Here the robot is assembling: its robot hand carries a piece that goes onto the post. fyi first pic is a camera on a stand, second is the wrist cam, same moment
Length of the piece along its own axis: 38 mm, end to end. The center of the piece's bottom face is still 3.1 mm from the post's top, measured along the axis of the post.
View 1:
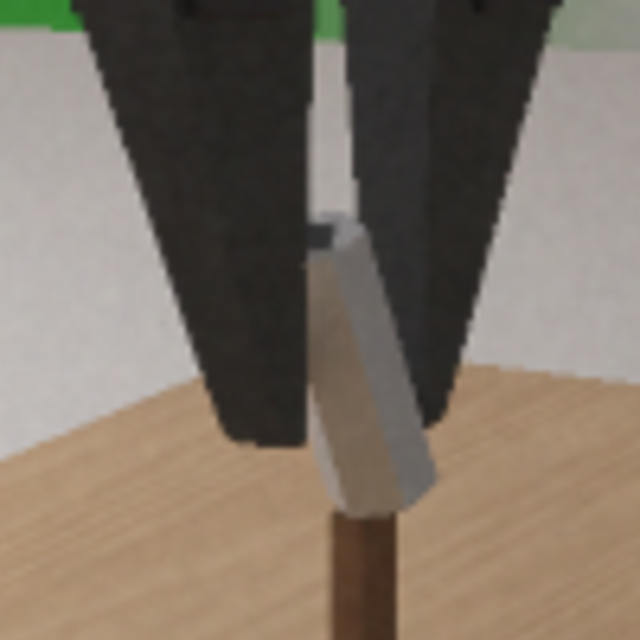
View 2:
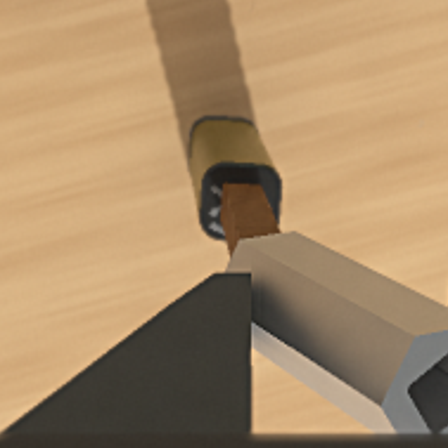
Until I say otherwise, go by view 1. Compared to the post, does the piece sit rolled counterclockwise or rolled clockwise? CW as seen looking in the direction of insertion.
Counterclockwise
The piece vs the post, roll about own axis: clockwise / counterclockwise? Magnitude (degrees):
36° counterclockwise
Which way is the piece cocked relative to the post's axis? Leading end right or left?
Right
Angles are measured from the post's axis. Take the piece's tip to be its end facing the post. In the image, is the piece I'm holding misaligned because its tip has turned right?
Yes
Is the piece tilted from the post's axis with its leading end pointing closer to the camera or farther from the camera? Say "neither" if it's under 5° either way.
Farther
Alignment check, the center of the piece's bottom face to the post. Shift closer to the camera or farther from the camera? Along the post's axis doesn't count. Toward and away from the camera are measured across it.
Farther
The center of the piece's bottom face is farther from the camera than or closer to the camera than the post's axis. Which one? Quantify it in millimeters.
0.8 mm closer
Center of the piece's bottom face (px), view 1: [384, 490]
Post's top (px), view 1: [364, 511]
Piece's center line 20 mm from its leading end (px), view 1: [344, 358]
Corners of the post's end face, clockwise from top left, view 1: [329, 511], [363, 502], [399, 512], [365, 520]
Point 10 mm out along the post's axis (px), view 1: [365, 436]
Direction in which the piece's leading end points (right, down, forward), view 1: [0.15, 0.81, 0.56]
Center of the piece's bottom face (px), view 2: [267, 285]
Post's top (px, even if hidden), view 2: [272, 297]
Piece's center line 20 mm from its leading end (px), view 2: [352, 335]
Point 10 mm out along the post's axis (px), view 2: [280, 321]
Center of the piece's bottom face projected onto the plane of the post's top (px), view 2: [264, 278]
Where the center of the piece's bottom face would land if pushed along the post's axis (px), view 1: [383, 513]
